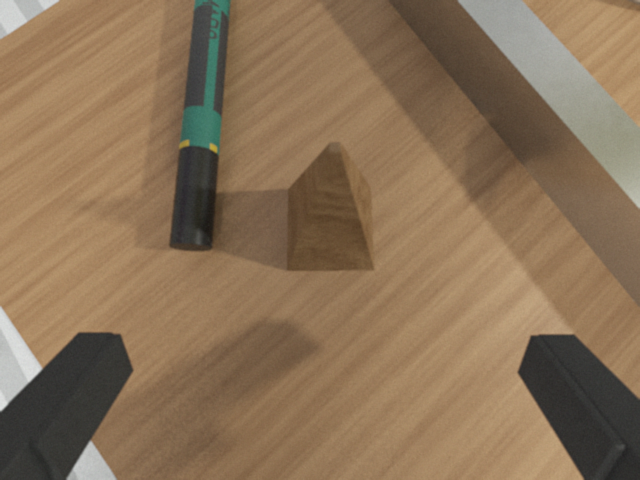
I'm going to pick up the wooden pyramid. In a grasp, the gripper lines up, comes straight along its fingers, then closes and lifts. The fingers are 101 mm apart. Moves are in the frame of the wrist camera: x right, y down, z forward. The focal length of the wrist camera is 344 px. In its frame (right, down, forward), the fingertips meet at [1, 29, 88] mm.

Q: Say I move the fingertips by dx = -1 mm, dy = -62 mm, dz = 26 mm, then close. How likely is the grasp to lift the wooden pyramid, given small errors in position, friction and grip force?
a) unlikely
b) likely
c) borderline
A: c

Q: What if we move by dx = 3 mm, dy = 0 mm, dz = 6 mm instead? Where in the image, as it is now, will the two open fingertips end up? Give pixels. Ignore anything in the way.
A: [152, 344] and [522, 346]

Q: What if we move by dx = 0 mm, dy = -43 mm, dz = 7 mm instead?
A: [141, 188] and [508, 188]

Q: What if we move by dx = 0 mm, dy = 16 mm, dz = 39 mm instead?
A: [186, 360] and [460, 362]

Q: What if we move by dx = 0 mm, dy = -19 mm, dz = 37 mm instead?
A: [184, 266] and [462, 267]
